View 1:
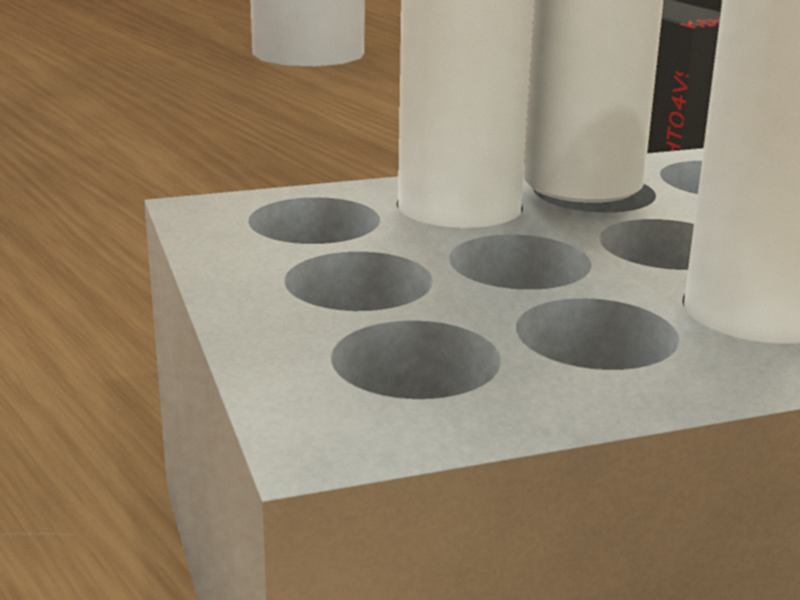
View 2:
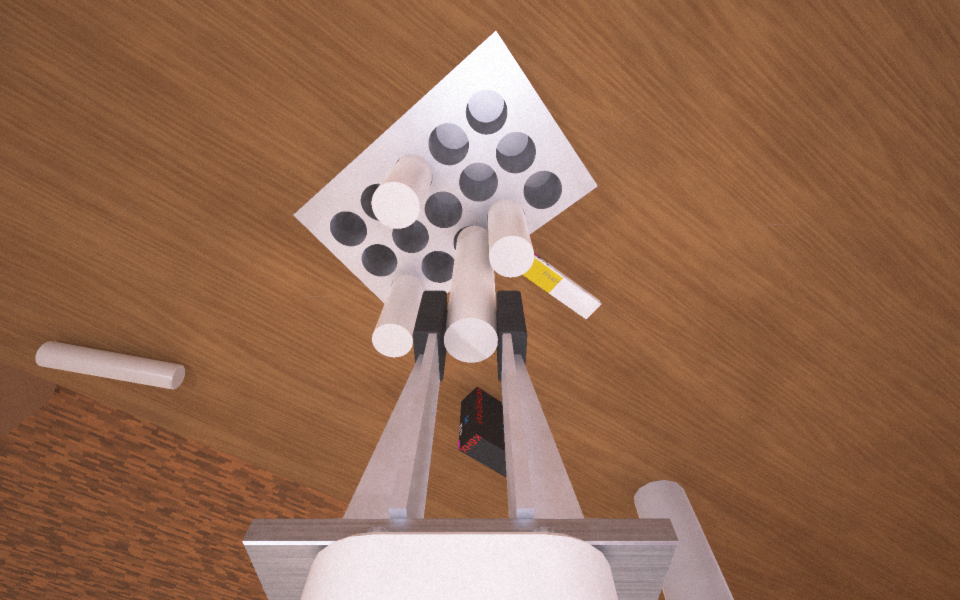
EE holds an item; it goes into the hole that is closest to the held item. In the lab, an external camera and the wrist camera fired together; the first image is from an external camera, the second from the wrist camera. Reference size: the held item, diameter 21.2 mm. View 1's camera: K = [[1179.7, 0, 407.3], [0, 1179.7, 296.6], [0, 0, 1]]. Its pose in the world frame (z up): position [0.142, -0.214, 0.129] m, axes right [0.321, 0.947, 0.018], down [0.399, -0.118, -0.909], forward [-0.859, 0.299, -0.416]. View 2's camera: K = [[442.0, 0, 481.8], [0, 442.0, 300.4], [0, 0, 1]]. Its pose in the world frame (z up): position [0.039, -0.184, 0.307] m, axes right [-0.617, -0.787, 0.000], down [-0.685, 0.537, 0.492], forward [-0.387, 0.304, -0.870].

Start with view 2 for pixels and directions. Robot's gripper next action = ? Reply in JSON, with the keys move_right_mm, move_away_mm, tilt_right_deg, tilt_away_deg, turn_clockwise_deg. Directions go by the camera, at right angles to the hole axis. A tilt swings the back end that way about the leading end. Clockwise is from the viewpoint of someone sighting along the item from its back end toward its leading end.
{"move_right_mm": -1.9, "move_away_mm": 1.4, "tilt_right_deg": 0, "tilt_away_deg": 0, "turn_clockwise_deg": 0}

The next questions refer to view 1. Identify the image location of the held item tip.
[582, 184]

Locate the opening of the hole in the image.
[594, 191]

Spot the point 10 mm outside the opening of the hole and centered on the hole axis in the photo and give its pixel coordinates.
[599, 137]

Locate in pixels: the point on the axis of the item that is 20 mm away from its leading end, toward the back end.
[591, 73]

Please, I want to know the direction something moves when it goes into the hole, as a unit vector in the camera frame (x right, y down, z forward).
[-0.02, 0.91, 0.42]

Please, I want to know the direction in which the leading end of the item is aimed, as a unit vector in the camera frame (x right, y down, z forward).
[-0.02, 0.91, 0.42]

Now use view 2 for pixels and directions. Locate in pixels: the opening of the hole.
[471, 243]

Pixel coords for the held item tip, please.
[474, 242]

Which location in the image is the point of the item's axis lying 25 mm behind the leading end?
[474, 259]

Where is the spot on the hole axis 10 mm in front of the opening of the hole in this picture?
[471, 249]

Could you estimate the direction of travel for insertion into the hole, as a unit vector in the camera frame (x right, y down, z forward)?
[0.00, -0.49, 0.87]

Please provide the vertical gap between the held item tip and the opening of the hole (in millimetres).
1.5

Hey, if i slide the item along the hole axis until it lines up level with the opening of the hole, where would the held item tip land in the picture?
[474, 241]

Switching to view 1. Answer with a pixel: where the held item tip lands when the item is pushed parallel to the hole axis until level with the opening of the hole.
[581, 192]

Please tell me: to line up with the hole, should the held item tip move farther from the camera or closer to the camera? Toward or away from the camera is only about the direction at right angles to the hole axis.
Farther
